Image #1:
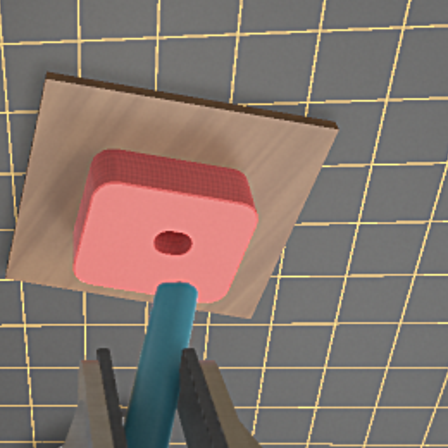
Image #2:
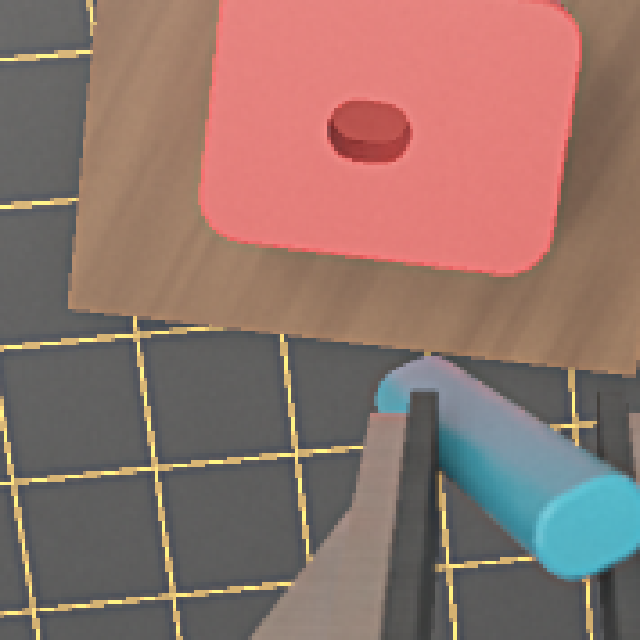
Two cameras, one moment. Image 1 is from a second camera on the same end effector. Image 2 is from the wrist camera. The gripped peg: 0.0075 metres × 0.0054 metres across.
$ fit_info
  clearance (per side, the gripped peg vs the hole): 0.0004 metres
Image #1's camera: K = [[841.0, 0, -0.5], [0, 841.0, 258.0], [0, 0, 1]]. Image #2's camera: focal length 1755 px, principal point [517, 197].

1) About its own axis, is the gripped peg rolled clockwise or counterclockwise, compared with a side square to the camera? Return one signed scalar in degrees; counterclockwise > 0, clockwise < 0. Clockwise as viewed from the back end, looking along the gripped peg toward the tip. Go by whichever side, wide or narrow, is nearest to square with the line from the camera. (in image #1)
21

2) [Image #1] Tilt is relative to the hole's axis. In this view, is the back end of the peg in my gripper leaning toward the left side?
Yes

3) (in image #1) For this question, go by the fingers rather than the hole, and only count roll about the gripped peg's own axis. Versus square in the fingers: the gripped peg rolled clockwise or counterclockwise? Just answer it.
Counterclockwise

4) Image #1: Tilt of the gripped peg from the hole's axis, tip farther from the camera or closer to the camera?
Closer

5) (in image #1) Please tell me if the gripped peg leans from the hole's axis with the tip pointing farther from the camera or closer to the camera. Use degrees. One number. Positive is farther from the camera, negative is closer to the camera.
-6

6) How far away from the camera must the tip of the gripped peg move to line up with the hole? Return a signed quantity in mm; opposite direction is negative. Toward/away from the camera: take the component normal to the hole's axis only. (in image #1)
15

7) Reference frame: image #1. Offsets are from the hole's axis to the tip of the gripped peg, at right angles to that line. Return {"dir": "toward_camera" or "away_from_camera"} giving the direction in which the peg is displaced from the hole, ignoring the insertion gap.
{"dir": "toward_camera"}

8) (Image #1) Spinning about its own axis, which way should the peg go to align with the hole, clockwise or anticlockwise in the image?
It should go clockwise.

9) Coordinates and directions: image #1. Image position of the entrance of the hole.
[172, 243]

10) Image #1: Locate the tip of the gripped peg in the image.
[177, 290]

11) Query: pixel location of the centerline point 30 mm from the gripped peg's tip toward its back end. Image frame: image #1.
[145, 435]

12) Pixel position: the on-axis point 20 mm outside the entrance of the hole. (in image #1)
[181, 305]

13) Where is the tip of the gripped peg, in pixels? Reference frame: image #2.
[418, 392]

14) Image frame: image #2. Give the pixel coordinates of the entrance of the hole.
[369, 132]

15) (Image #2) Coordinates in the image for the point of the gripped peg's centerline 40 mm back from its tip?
[574, 512]

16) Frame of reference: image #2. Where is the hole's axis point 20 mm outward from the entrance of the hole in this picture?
[368, 180]

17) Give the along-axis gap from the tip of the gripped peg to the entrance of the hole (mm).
33 mm

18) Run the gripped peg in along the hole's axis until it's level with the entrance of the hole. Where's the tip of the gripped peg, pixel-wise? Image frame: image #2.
[411, 276]

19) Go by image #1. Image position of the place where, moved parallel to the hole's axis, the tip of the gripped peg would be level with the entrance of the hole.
[162, 185]

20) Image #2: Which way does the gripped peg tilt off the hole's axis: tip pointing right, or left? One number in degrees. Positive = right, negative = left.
-13

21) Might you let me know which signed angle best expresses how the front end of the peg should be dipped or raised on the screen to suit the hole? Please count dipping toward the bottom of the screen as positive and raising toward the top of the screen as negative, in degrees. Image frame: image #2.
-9°

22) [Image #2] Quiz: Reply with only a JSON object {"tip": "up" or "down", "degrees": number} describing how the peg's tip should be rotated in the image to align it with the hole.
{"tip": "up", "degrees": 9}
